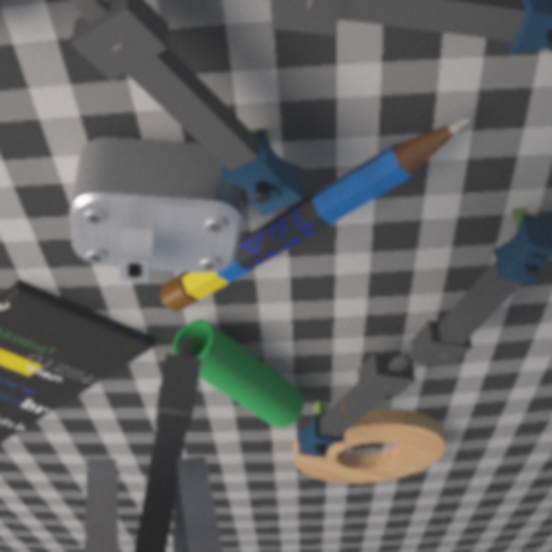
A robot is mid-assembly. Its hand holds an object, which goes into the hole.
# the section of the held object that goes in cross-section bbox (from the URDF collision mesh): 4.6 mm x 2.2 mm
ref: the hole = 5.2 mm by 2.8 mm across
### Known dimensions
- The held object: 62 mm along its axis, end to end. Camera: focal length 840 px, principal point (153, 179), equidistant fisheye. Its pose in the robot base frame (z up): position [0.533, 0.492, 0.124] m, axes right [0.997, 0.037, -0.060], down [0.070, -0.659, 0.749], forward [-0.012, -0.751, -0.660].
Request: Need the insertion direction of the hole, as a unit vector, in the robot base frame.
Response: [0.00, 0.00, -1.00]
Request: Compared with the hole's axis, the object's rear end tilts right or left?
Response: Left
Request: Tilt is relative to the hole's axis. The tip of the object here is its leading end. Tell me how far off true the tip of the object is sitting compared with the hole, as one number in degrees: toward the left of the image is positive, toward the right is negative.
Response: -6°
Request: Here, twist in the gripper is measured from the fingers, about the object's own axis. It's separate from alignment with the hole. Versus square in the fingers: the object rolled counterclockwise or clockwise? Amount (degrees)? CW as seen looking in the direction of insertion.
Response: Unclear from this view: somewhere between 20° clockwise and 20° counterclockwise. I'd look again from closer, or from another side.
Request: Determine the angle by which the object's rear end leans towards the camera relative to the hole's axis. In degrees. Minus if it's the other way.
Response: -7
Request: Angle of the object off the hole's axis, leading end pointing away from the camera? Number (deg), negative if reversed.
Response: -7
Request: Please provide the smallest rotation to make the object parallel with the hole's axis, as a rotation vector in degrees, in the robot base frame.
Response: [-7, 6, 0]
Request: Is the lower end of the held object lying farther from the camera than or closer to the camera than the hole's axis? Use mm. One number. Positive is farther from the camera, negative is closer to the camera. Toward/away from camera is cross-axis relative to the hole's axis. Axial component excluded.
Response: -1.1
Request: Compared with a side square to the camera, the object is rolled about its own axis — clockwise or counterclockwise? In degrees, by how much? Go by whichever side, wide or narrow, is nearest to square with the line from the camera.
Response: Can't tell exactly from this view: somewhere between 35° clockwise and 6° counterclockwise. A closer look or another angle would help.
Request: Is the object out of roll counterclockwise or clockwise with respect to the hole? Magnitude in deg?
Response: Can't tell exactly from this view: somewhere between 18° clockwise and 22° counterclockwise. I'd look again from closer, or from another side.
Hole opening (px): (134, 270)
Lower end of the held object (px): (187, 338)
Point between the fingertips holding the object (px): (145, 504)
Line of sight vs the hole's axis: 55°
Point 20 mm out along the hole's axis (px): (127, 355)
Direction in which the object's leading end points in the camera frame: [0.17, -0.81, 0.56]
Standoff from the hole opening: 15.9 mm
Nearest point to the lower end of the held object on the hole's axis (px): (128, 337)
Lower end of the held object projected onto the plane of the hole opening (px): (190, 271)
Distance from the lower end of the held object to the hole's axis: 11.3 mm
